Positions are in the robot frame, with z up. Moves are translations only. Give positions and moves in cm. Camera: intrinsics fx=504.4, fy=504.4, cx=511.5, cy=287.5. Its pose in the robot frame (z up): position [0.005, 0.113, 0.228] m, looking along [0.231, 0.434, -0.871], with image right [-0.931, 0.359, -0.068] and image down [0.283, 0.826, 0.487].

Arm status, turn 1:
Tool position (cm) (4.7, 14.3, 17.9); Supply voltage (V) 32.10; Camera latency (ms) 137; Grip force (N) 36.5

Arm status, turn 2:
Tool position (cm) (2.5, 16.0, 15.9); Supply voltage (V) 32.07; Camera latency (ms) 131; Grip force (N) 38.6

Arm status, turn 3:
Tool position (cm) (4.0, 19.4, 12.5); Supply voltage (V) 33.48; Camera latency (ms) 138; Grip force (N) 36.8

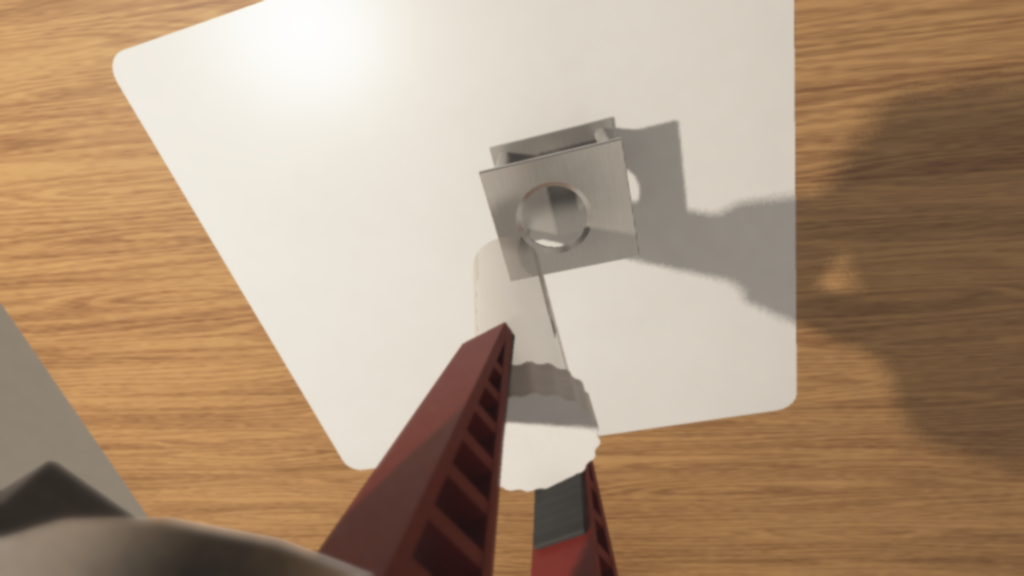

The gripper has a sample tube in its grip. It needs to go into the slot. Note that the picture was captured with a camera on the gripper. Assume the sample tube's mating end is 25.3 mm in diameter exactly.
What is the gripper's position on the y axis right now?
19.4
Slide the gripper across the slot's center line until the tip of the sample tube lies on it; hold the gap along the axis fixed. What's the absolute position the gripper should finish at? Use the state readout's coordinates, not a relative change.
(2.0, 19.0, 12.5)
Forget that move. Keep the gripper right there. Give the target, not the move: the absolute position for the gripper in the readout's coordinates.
(4.0, 19.4, 12.5)
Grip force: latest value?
36.8 N
